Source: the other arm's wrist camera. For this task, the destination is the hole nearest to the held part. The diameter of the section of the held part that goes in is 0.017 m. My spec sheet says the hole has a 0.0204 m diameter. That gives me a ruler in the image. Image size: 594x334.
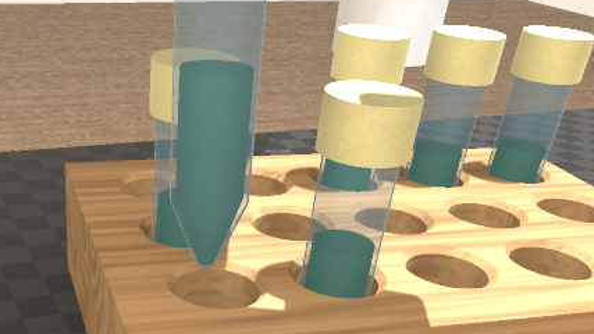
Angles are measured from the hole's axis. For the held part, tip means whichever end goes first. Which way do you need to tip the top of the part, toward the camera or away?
toward
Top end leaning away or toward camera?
away
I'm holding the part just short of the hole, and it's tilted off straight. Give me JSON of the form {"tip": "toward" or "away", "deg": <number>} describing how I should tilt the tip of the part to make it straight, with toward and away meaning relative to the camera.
{"tip": "away", "deg": 2}
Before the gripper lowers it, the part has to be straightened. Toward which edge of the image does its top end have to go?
Right
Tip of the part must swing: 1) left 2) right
1
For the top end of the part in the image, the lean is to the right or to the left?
left
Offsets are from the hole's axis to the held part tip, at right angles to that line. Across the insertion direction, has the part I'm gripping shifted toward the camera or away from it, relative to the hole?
It has shifted toward the camera.
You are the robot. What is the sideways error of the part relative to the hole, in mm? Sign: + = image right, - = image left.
-3.0 mm
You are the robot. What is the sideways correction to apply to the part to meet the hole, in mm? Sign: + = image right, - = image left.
+3.0 mm
